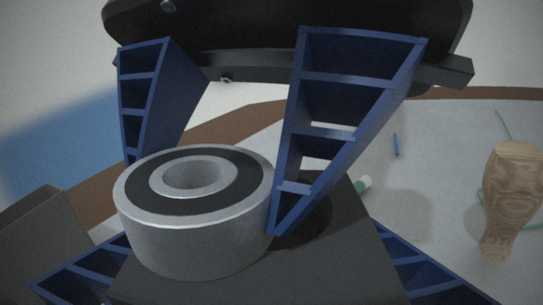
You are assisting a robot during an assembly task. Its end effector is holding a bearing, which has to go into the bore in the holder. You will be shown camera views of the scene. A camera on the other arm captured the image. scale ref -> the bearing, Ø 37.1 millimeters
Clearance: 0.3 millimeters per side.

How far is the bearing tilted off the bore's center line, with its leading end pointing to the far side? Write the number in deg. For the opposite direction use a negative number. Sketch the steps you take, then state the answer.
Leading end at [200, 222]
10 mm back along its center line: [195, 189]
If it were straight, that would be at [195, 189]
The difference has a component of 0.0 px to the near side
At about 2.29 px/mm, that's 0.0 / 2.29 = 0.0 mm
Its rear end leans asin(0.0 / 10) = 0° that way
So: 0

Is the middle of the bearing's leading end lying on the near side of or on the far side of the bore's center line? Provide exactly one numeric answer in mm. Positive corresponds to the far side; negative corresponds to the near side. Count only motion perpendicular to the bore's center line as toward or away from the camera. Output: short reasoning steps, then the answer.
Leading end at [200, 222], bore at [266, 202]
Gap along the axis ≈ 0.4 mm
Pushed straight in, it lands at [201, 224]
Its miss has a component of 17.2 px to the near side
Scale that way ≈ 2.25 px/mm
Offset = 17.2 / 2.25 = 7.6 mm
So: -7.6
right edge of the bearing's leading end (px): [273, 217]
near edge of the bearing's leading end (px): [195, 281]
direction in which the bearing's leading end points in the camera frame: [-0.02, 0.92, 0.39]
